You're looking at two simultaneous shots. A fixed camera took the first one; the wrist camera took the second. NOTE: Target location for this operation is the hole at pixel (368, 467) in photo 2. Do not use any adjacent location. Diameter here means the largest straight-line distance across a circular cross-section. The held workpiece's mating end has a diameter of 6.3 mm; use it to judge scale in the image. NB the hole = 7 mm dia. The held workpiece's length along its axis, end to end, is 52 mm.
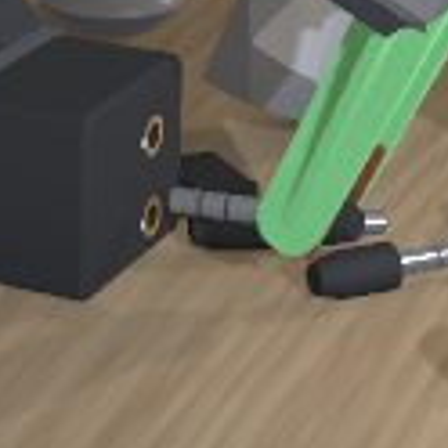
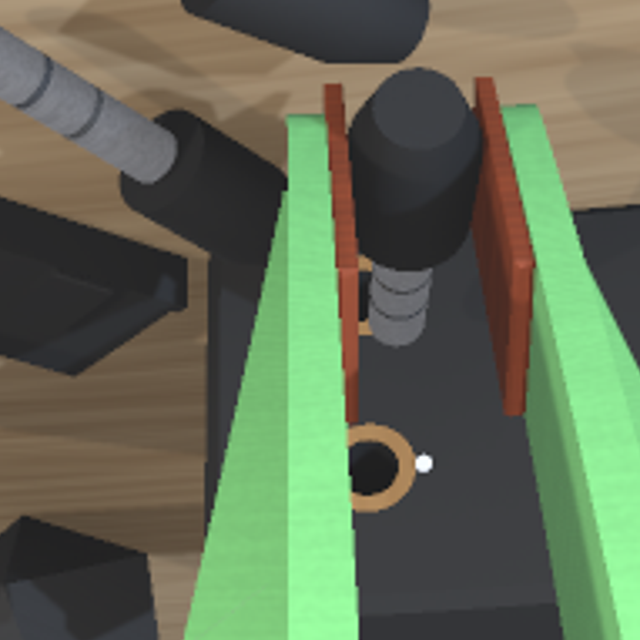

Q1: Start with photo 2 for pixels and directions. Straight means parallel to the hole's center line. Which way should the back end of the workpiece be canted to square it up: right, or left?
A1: It should be canted left.

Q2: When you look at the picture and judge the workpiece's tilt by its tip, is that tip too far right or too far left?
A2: The tip is too far left.

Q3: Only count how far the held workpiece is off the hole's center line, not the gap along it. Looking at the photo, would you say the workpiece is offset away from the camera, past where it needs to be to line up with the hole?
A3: Yes

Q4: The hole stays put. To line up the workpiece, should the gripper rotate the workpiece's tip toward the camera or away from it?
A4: Rotate the tip 5.6° toward the camera.

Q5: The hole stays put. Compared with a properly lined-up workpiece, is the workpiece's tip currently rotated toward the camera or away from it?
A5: The tip is rotated 5.6° away from the camera.

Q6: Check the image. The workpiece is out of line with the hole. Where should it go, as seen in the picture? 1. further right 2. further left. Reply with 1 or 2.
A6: 2

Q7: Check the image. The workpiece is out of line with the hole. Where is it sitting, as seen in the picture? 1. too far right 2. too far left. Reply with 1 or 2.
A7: 1

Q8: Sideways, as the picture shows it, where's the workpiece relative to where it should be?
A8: Too far right
